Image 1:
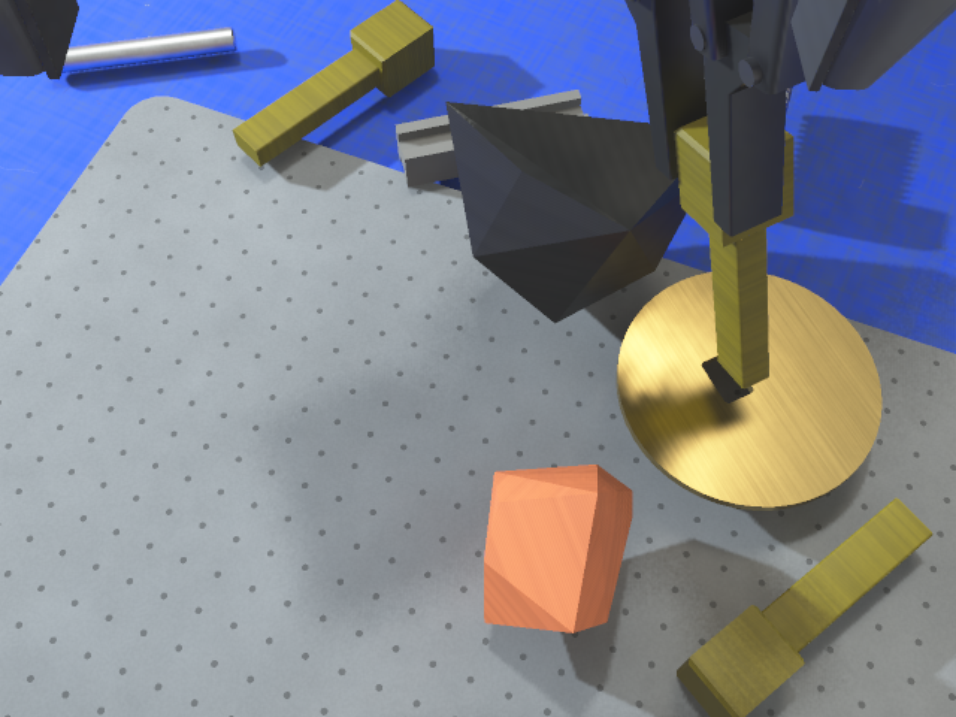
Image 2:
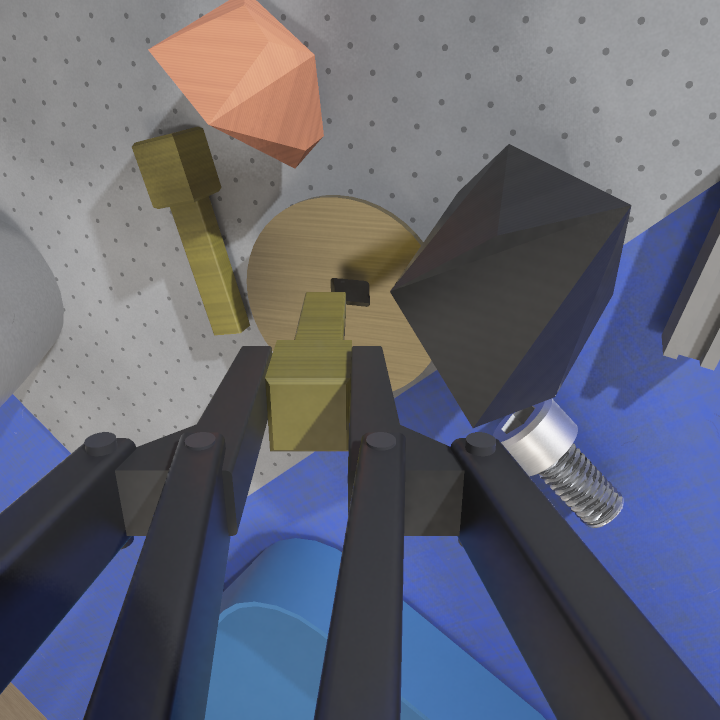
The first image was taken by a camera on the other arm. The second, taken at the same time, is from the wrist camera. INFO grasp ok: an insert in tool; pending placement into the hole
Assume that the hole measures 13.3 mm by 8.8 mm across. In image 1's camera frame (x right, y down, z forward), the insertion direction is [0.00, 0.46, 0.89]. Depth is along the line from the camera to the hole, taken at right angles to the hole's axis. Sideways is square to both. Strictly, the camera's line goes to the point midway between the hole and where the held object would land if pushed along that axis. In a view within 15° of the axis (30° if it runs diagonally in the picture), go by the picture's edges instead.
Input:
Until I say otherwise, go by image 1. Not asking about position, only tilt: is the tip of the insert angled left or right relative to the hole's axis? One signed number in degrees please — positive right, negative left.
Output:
19

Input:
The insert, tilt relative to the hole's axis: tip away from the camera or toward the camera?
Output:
Toward

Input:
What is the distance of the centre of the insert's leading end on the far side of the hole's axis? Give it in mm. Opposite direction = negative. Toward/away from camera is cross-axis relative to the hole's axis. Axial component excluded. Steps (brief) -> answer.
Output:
Image 1: tip at (743, 368), hole at (727, 377)
Image 2: tip at (325, 303), hole at (350, 292)
Let g be the gap along the axis, d the offset away from image 1's camera, and s the offset to the right in image 1
s ≈ 2.5 mm
In image 1 it looks 3.8 mm out along the axis: 0.49 g + 0.87 d - 0.01 s = 3.8
In image 2 it looks -2.7 mm across the axis (down is positive): 0.98 d - 0.2 s = -2.7
Solving: g = 11.8 mm, d = -2.2 mm
Answer: -2.2
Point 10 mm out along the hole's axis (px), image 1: (736, 360)
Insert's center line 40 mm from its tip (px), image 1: (737, 246)
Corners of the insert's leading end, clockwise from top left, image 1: (716, 359), (743, 347), (770, 376), (743, 389)
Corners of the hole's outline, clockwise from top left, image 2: (330, 277), (369, 281), (370, 307), (331, 303)
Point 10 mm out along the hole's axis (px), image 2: (338, 304)
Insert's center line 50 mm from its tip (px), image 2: (315, 373)
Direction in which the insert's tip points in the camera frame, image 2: [0.00, -0.41, 0.91]
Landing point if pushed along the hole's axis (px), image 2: (340, 290)
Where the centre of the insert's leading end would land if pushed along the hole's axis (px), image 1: (732, 388)

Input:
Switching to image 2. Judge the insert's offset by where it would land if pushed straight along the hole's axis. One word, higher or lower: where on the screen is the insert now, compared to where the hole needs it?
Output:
higher

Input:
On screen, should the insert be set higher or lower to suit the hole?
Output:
lower

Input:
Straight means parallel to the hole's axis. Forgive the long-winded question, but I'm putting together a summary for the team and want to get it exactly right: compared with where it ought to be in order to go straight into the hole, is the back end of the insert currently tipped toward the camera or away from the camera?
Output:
Toward
